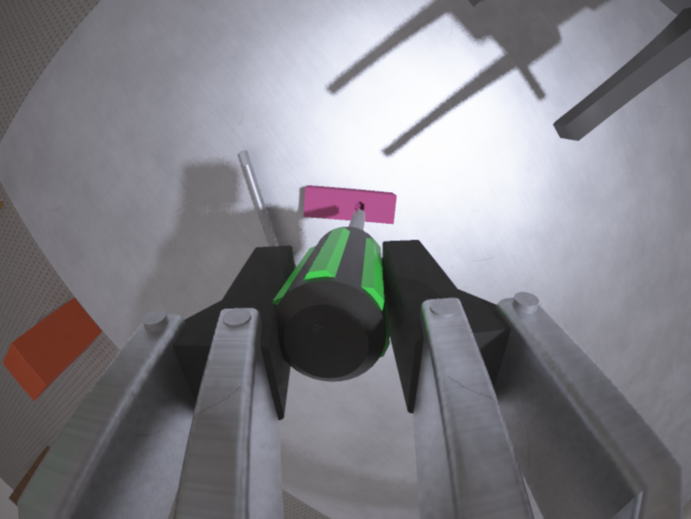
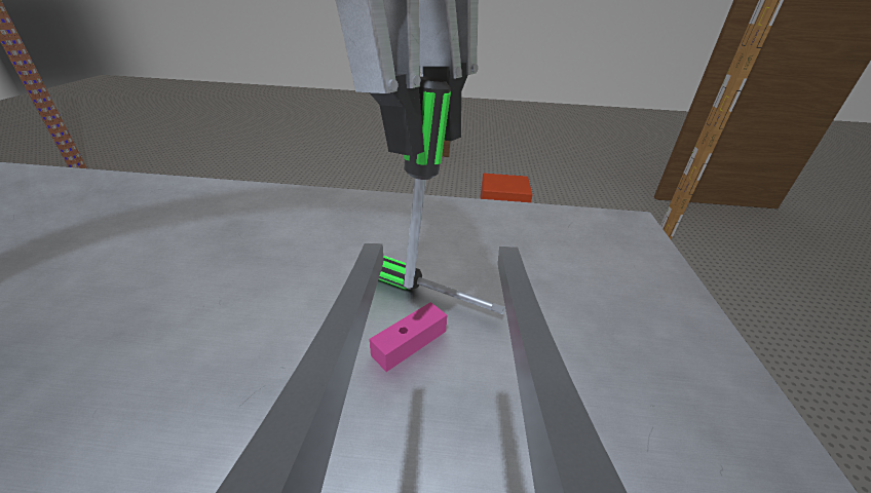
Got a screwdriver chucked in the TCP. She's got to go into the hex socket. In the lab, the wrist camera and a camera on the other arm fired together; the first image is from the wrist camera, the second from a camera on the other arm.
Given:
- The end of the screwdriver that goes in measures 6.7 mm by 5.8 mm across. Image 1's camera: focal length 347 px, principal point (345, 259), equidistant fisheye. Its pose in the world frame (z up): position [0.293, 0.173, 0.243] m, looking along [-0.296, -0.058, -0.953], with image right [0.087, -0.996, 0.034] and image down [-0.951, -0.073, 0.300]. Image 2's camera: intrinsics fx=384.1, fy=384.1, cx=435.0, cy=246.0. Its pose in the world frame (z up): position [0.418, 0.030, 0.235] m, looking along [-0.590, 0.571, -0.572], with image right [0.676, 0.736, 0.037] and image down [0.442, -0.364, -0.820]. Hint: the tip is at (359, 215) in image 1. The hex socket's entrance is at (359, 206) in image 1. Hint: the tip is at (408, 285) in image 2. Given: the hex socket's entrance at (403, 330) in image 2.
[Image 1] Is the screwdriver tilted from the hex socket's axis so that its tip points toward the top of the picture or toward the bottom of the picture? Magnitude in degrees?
down, 1°
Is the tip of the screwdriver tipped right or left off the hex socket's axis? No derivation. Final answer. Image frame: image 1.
right
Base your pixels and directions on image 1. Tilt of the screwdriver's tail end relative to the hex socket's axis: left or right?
left
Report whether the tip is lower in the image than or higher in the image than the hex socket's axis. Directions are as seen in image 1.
higher
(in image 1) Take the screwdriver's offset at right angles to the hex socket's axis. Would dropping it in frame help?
Yes
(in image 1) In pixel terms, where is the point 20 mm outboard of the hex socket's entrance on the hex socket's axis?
(362, 211)
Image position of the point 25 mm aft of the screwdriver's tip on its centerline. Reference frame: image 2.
(411, 255)
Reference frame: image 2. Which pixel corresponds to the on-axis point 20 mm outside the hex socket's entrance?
(403, 311)
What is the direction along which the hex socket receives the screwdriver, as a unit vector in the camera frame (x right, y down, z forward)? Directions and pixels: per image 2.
[-0.04, 0.82, 0.57]
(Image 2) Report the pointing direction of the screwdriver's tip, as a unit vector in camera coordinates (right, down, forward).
[-0.13, 0.85, 0.50]
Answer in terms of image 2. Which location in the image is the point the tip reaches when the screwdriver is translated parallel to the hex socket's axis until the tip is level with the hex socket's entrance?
(408, 329)
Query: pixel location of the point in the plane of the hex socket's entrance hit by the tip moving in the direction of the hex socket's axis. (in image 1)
(354, 203)
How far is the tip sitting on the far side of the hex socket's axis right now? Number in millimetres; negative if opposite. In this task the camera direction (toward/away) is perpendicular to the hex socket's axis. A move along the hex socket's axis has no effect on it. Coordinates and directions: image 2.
0.8
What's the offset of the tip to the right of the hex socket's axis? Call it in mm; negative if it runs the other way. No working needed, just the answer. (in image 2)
4.0
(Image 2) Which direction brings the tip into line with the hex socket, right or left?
left
